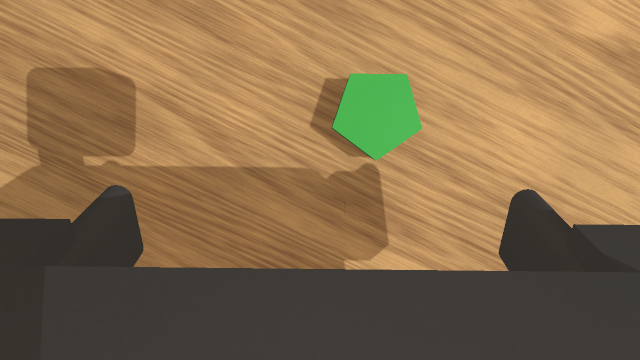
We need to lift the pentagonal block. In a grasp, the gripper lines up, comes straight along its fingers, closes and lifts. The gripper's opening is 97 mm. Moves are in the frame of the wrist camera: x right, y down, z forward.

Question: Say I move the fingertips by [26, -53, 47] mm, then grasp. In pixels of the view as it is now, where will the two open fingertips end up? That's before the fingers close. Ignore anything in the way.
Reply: [262, 69] and [515, 72]

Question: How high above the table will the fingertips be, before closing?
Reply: 16 mm

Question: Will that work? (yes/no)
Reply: yes
